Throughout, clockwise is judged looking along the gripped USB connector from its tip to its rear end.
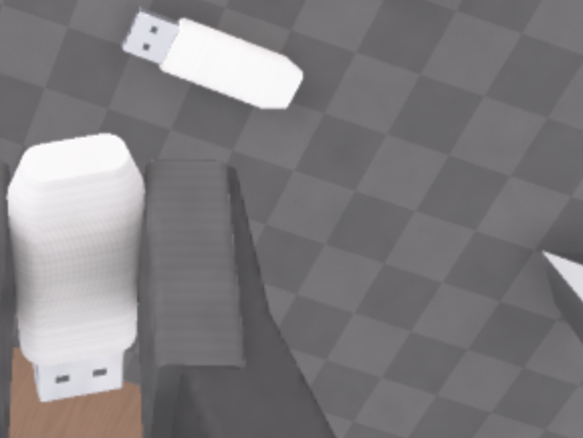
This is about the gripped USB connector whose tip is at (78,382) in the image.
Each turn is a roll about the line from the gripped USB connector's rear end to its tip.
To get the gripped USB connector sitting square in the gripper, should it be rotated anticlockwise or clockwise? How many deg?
Anticlockwise, 12.3°

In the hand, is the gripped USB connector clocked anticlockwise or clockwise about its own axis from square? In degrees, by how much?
Clockwise, 12.3°
